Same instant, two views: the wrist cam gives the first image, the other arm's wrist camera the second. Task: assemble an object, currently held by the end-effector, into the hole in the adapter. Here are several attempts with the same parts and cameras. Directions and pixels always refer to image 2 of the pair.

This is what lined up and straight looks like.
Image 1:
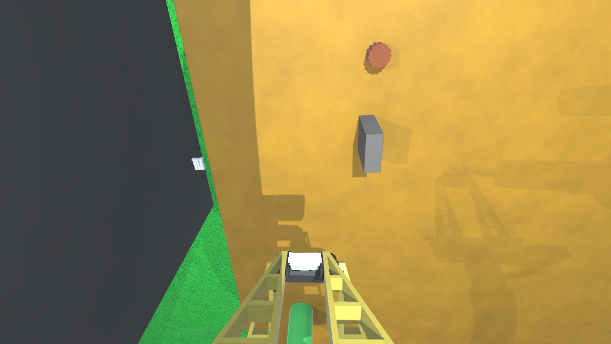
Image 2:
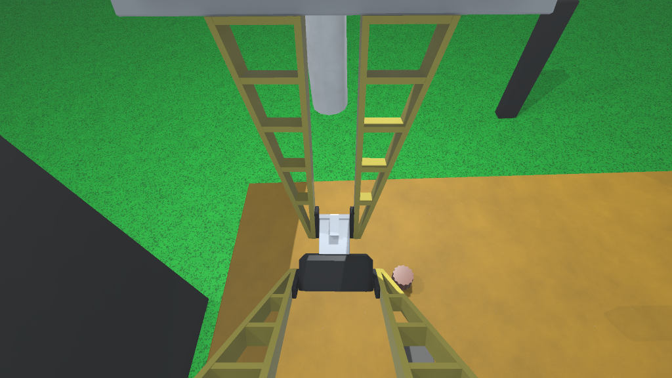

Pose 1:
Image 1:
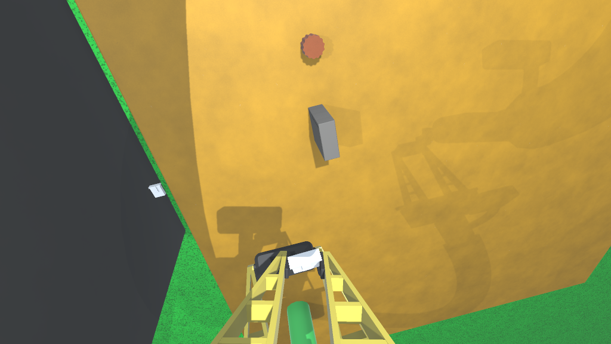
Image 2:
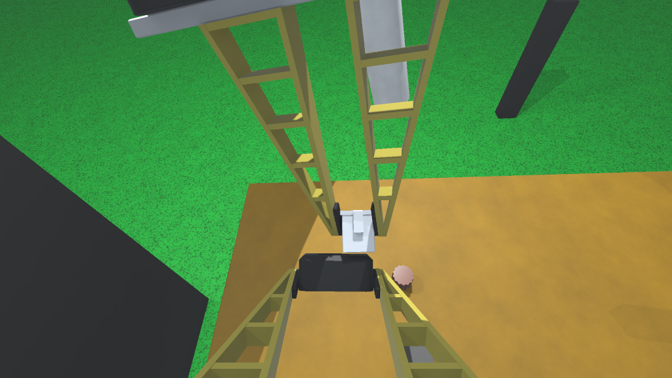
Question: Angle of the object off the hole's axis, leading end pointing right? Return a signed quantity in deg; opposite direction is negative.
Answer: 2

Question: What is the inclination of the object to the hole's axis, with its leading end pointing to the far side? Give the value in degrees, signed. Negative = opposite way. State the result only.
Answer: -1

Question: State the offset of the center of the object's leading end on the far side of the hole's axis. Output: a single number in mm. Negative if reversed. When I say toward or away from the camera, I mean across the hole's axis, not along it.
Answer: -6.4
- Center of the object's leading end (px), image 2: (358, 252)
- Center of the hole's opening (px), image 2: (334, 254)

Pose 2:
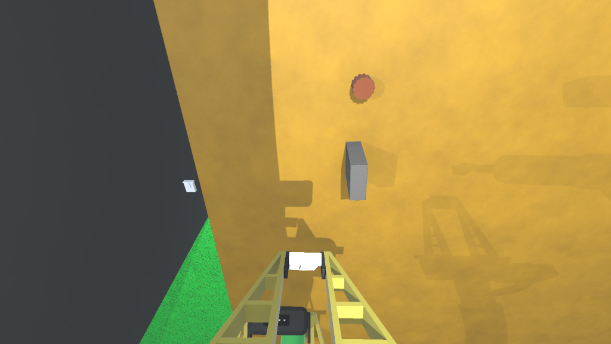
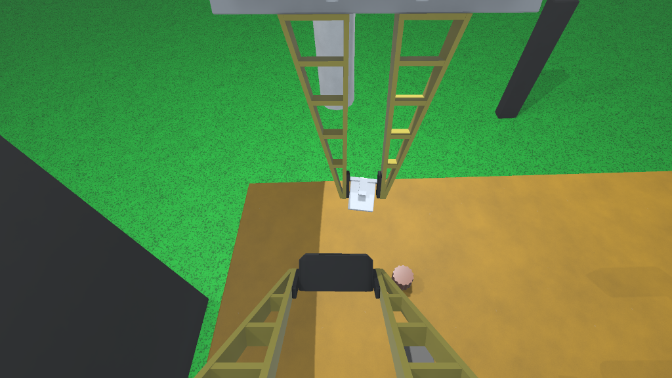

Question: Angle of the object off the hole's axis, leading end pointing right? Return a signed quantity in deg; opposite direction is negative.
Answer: -6

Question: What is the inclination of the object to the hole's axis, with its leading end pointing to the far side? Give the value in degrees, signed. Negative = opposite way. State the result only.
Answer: -1

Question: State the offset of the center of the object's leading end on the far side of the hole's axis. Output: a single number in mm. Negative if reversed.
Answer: 28.4
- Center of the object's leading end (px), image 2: (360, 210)
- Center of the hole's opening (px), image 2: (334, 254)

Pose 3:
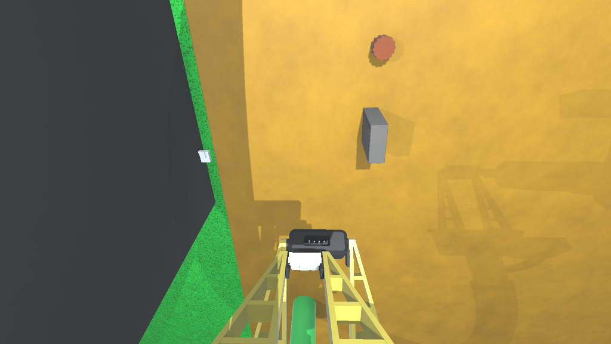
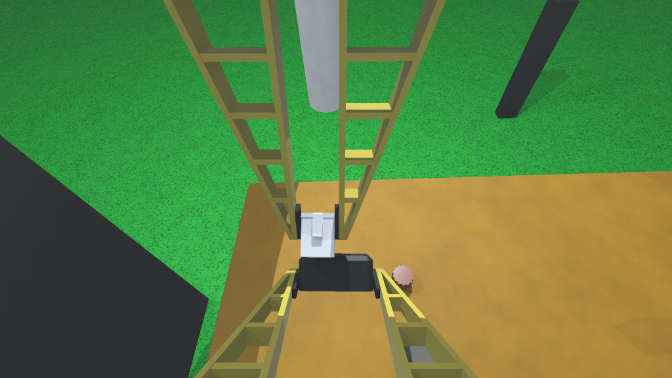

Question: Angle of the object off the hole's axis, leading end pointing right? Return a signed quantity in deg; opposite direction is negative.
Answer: 0

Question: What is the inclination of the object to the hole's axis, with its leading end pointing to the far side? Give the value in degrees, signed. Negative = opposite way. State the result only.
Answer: 0

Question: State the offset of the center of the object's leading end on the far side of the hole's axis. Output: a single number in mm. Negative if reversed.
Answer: -13.6
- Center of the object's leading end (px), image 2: (317, 256)
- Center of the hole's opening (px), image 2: (334, 254)

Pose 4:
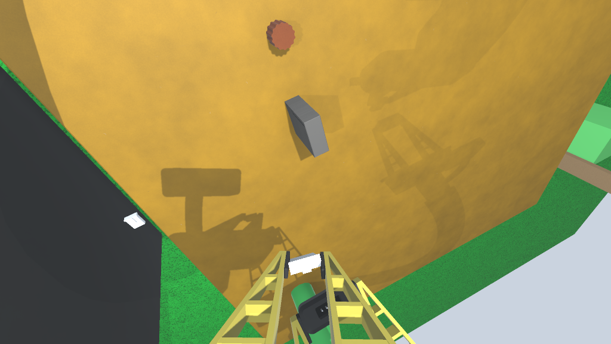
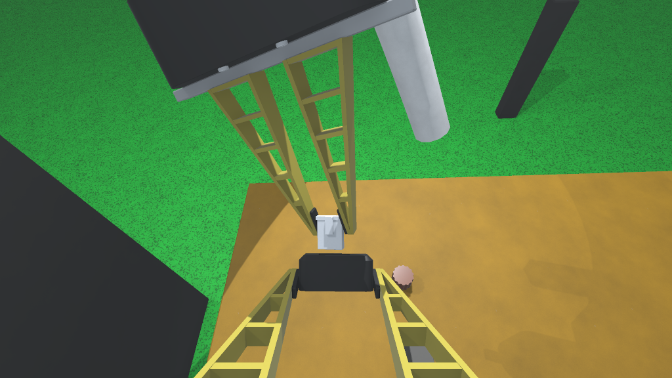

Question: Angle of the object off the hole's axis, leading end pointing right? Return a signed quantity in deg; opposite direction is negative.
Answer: 1

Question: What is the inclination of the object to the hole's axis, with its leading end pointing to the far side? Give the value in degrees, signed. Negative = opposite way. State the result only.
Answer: 8

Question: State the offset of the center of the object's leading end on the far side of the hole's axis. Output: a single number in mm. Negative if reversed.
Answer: 28.4
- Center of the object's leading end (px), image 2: (330, 248)
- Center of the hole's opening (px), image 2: (334, 254)

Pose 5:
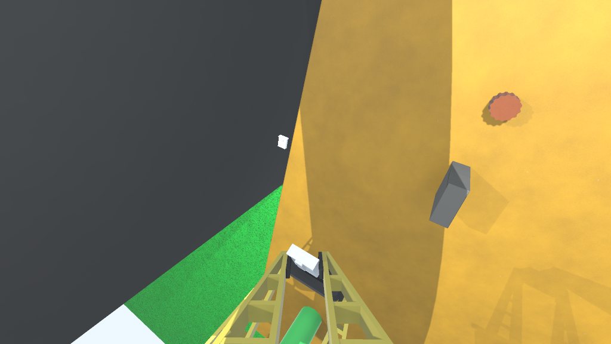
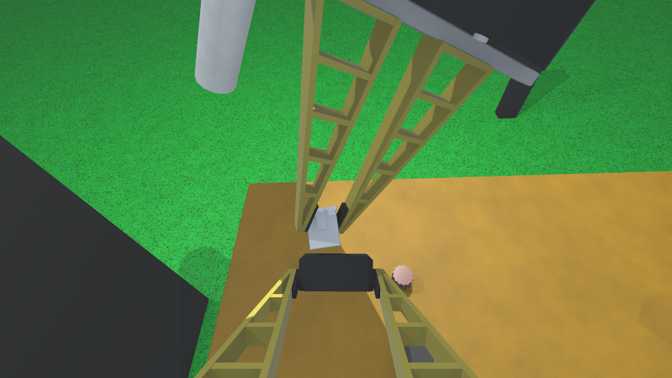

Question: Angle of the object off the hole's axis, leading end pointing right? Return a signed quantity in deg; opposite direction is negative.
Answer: 9

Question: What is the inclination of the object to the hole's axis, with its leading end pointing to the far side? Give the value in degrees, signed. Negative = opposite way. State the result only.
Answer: 0

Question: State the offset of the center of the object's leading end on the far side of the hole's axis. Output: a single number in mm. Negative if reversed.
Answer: 0.3
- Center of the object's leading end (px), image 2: (325, 247)
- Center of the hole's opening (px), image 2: (334, 254)
